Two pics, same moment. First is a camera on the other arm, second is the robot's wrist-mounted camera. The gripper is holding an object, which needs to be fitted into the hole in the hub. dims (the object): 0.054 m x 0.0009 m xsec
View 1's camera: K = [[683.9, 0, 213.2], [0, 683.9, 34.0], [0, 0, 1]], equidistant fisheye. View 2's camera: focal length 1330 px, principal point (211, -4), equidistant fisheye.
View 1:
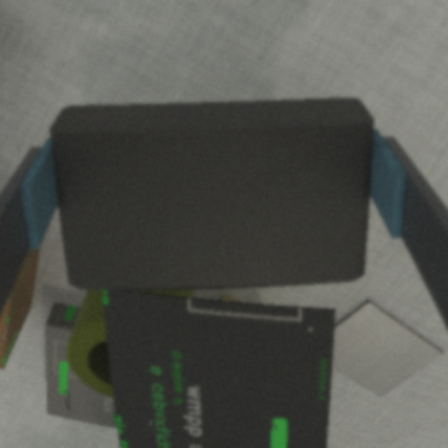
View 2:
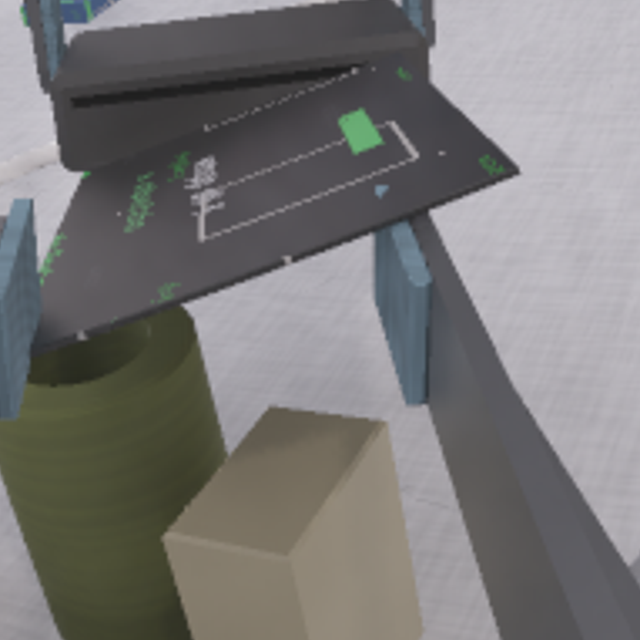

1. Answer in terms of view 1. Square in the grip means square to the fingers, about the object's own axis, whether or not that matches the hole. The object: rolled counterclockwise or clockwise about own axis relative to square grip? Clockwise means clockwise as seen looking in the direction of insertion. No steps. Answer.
counterclockwise
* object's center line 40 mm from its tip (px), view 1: (218, 433)
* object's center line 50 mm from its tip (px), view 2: (248, 187)

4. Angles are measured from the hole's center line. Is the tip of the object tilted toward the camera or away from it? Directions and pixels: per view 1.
away

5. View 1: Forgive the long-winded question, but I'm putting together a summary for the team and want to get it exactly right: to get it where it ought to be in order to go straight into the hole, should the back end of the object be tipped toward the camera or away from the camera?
Away

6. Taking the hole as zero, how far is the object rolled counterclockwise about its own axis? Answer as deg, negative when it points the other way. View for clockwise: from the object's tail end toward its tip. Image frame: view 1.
14.4
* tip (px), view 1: (214, 299)
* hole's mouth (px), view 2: (237, 84)
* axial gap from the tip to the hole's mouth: 7 mm
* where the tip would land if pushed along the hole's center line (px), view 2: (239, 104)
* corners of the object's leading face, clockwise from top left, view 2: (91, 169), (390, 54), (391, 60), (93, 174)
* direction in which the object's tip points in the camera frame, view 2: [0.00, -0.09, 1.00]
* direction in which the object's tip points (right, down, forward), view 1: [-0.03, -0.99, -0.12]

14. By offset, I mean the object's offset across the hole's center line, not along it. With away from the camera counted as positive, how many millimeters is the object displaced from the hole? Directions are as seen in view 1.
3 mm

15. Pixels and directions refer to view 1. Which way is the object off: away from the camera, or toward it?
away
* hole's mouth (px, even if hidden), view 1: (214, 282)
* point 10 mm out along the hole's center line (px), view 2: (239, 99)
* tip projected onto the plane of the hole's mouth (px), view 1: (213, 274)
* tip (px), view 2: (241, 115)

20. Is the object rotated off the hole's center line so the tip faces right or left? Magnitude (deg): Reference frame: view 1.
right, 0.2°

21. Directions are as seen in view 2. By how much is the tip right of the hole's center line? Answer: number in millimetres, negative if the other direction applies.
0
